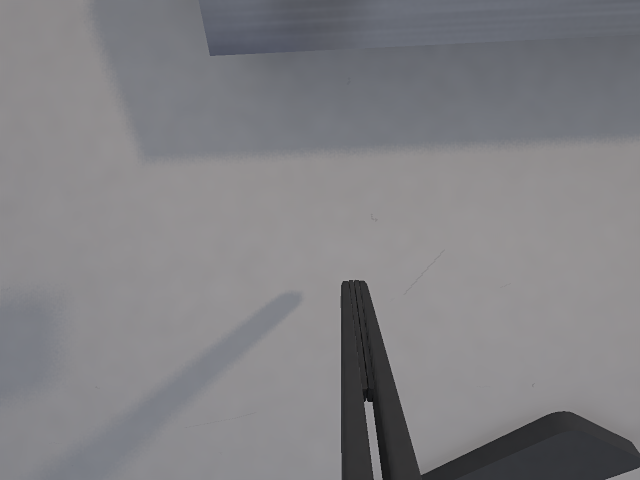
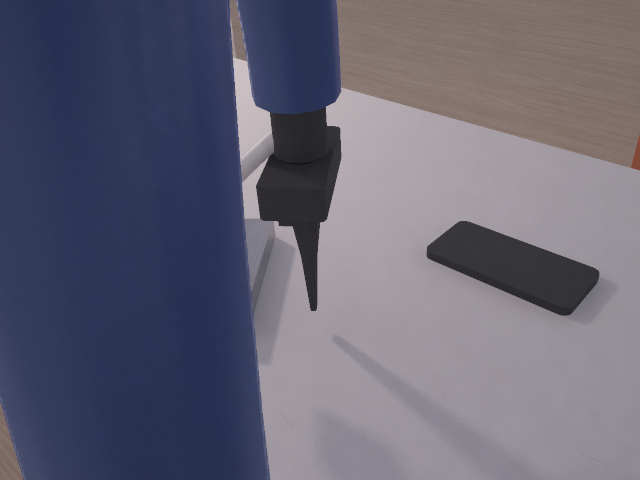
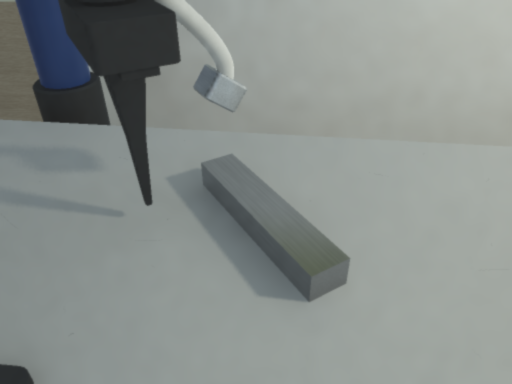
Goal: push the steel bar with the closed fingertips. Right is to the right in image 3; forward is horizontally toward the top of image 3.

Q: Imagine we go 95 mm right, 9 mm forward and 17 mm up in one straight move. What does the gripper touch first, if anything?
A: Nothing
